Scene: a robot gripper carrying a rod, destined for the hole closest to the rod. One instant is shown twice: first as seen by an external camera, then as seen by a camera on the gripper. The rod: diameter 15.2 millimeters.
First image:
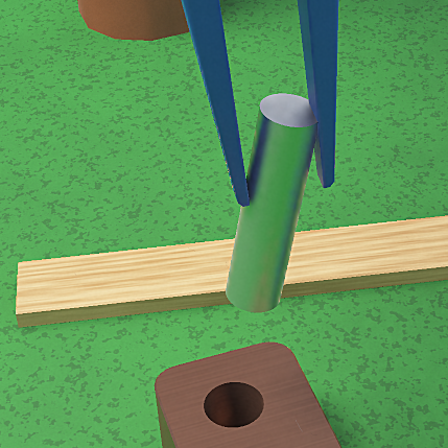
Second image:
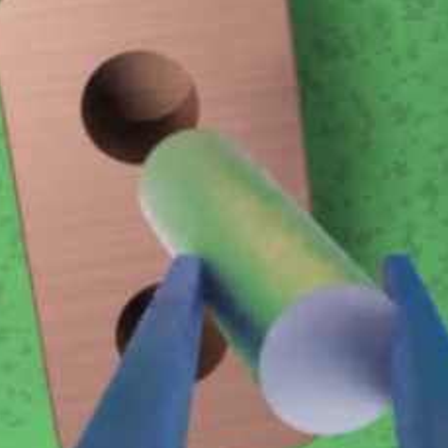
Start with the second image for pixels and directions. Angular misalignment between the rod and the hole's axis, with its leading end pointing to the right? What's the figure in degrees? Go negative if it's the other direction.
-11

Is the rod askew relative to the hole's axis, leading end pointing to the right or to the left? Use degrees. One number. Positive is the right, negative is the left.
-11

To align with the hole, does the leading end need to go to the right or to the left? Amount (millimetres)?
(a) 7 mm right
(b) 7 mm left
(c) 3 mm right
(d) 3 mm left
b

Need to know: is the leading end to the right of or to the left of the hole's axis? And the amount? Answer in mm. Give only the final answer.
Right, 7 mm
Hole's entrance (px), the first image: (233, 404)
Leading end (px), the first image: (252, 294)
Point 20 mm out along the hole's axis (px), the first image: (230, 356)
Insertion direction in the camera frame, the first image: [0.05, 0.78, 0.63]
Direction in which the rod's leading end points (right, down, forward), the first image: [-0.14, 0.79, 0.59]
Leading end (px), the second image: (197, 186)
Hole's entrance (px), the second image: (140, 108)
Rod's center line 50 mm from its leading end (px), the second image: (309, 325)
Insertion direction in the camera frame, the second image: [-0.10, -0.26, 0.96]
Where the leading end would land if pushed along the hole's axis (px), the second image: (189, 105)
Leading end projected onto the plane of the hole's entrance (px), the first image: (258, 399)

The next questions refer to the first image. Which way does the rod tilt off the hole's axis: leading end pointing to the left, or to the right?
Left

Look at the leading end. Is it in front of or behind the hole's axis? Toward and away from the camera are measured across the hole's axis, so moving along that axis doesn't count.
Behind

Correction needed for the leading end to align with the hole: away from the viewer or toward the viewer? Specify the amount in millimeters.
Toward, 2 mm
